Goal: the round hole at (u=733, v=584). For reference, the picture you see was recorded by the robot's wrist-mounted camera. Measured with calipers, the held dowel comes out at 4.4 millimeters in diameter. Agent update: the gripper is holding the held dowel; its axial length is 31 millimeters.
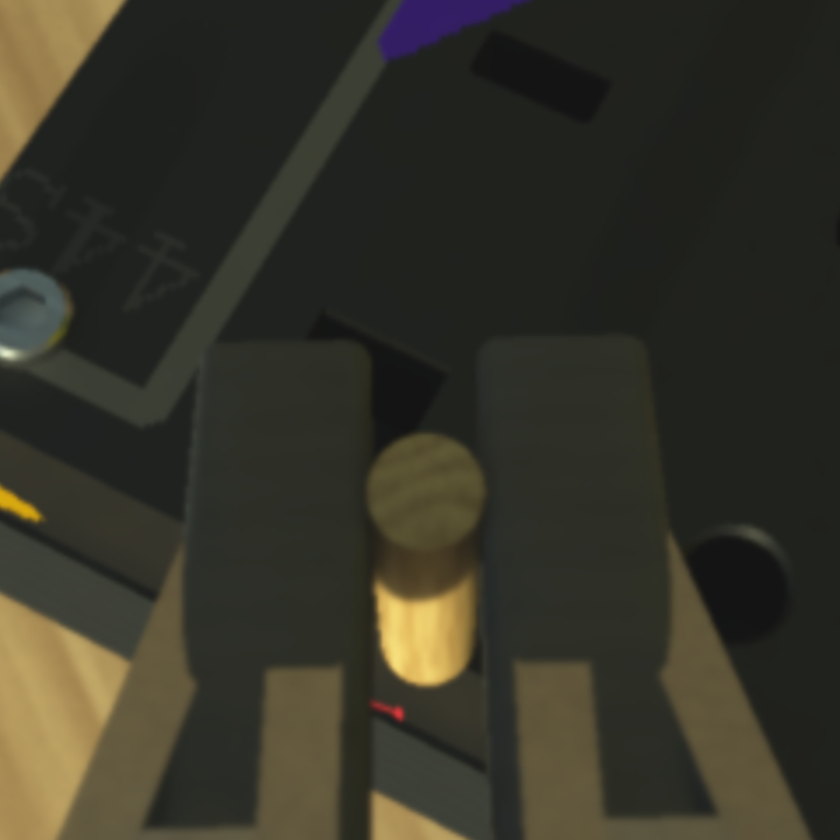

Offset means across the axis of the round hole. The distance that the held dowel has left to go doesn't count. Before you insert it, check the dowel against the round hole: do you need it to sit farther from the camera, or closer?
Farther
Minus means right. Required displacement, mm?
-14.2 mm
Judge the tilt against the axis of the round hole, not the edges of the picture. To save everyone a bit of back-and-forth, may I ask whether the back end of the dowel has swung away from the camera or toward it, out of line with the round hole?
Toward
